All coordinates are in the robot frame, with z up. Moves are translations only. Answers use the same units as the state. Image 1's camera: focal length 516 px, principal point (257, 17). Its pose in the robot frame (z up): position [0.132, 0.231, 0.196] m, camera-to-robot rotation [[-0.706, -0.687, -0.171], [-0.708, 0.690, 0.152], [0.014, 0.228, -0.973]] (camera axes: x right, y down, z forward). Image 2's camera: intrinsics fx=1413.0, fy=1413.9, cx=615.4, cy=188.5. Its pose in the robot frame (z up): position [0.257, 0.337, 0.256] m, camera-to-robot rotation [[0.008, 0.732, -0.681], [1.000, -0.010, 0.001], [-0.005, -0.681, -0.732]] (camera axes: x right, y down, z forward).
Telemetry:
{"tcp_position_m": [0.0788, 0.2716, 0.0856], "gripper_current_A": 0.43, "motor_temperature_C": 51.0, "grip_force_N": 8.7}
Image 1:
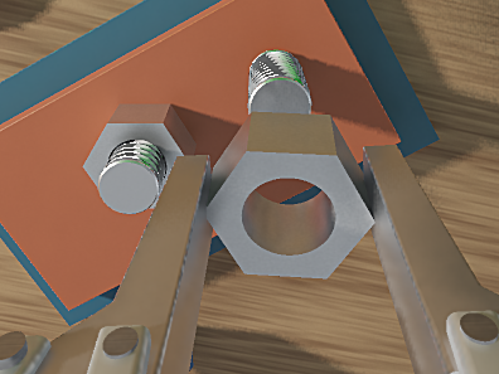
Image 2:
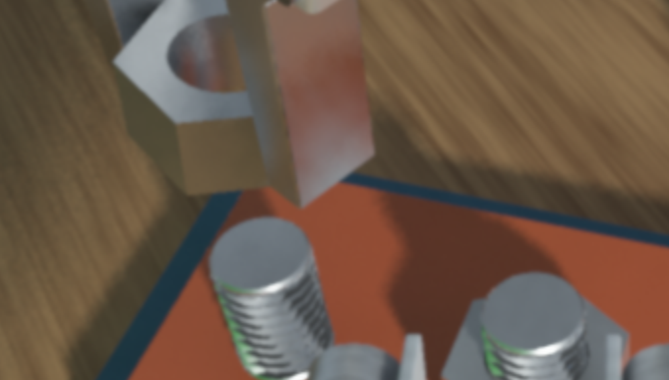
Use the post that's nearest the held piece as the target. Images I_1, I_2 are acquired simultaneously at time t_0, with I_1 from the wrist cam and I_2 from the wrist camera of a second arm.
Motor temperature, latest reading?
51.0 C
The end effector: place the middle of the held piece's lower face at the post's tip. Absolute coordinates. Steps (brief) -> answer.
Now at [0.0788, 0.2716, 0.0856]
Move by [0.0021, -0.0019, -0.0320]
x: 0.0788 + 0.0021 = 0.0809
y: 0.2716 - 0.0019 = 0.2697
z: 0.0856 - 0.0320 = 0.0536
=> [0.0809, 0.2697, 0.0536]
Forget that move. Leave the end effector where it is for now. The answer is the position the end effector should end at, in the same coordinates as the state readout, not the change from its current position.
[0.0788, 0.2716, 0.0856]
